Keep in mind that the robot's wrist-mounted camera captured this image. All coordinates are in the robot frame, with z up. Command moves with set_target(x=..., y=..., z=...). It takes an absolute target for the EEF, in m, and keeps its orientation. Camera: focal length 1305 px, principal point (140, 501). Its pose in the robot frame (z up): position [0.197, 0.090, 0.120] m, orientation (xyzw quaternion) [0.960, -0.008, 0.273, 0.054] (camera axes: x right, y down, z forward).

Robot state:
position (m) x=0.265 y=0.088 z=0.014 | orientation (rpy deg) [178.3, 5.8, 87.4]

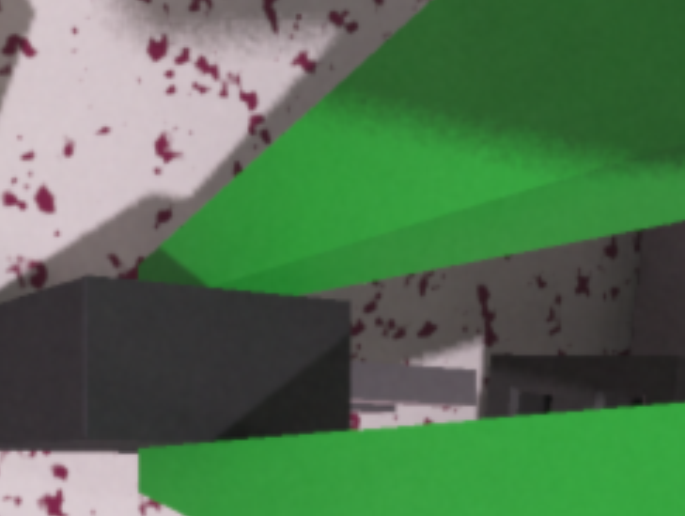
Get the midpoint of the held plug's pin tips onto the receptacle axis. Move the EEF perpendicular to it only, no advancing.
set_target(x=0.265, y=0.087, z=0.018)
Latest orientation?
[178.3, 5.8, 87.4]
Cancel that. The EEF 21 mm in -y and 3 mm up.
set_target(x=0.265, y=0.067, z=0.017)
